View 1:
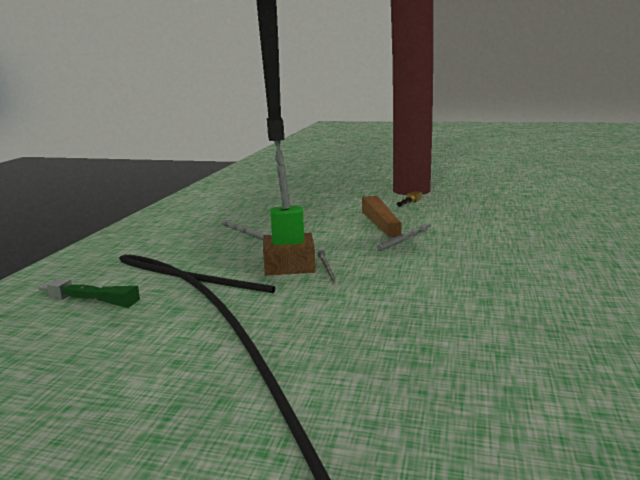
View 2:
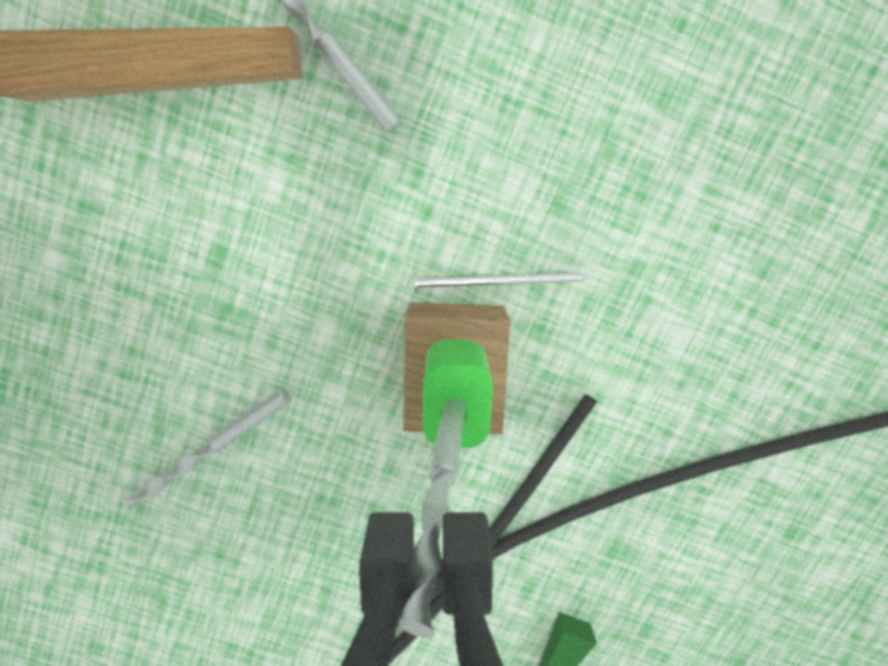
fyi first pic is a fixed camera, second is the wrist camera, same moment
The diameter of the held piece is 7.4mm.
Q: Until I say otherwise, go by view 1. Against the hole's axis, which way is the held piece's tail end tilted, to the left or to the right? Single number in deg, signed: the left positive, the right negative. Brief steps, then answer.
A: Leading end at (286, 208)
50 mm back along its center line: (279, 154)
If it were straight, that would be at (284, 154)
The difference has a component of 4.9 px to the left
At about 1.12 px/mm, that's 4.9 / 1.12 = 4.4 mm
Its tail end leans asin(4.4 / 50) = 5° that way, so its leading end points to the right
Answer: 5
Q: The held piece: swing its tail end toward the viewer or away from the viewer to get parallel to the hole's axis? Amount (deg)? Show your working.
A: If it were straight, the held piece would be seen about 74° from end-on
It's seen about 80° from end-on
Its tail end leans 80 - 74 = 6° away from the viewer, so its leading end points toward the viewer
Answer: toward, 6°
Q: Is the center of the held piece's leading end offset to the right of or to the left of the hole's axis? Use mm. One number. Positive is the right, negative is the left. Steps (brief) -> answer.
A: Leading end at (286, 208), hole at (283, 209)
Gap along the axis ≈ 0.5 mm
Pushed straight in, it lands at (286, 209)
Its miss has a component of 3.0 px to the right
Scale that way ≈ 1.09 px/mm
Offset = 3.0 / 1.09 = 2.8 mm
Answer: 2.8
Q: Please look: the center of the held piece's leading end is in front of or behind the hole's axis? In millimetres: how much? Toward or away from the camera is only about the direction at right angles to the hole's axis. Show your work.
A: View 1: leading end at (286, 208), hole at (283, 209)
View 2: leading end at (454, 407), hole at (454, 414)
Let g be the gap along the axis, d the offset away from view 1's camera, and s the offset to the right in view 1
s ≈ 2.7 mm
In view 1 it looks 0.5 mm out along the axis: 0.96 g + 0.27 d = 0.5
In view 2 it looks 0.1 mm across the axis (right is positive): -1.0 d + 0.1 s = 0.1
Solving: g = 0.5 mm, d = 0.2 mm
Answer: behind, 0.2 mm
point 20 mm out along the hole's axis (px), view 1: (282, 188)
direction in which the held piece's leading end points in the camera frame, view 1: [0.12, 0.96, 0.24]
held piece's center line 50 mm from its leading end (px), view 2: (438, 498)
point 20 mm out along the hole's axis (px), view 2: (455, 440)
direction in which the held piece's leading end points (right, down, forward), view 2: [0.09, -0.34, 0.94]
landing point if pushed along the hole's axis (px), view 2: (454, 406)
